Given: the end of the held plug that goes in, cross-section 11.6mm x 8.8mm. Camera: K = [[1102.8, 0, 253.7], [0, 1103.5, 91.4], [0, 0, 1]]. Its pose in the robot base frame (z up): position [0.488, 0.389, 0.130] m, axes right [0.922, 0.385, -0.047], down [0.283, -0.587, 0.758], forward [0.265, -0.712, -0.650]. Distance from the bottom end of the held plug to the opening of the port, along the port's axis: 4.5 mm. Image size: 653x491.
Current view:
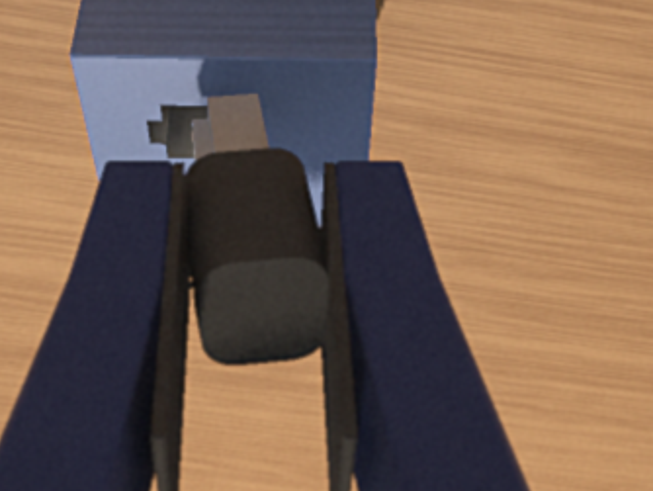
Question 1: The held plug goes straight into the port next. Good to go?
Not yet. Tilt the held plug's back end 7 degrees to the left and 18 degrees further from the camera, pivoting on its leading end. Move the held plug 6 mm to the left and 7 mm further from the camera. Then guide it straight in.
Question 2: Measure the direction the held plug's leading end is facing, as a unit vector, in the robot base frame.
[-0.03, -0.33, -0.94]
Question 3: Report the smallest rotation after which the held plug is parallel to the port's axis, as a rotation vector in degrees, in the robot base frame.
[20, -2, 0]
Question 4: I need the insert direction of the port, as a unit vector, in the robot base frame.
[0.00, 0.00, -1.00]
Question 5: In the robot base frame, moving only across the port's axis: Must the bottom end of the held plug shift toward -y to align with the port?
Yes
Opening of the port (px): (188, 132)
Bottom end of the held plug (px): (233, 131)
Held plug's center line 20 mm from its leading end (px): (249, 225)
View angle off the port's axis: 52 degrees
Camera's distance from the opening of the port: 15.6 cm
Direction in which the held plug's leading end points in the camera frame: [-0.11, -0.53, 0.84]
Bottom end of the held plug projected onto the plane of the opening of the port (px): (235, 105)
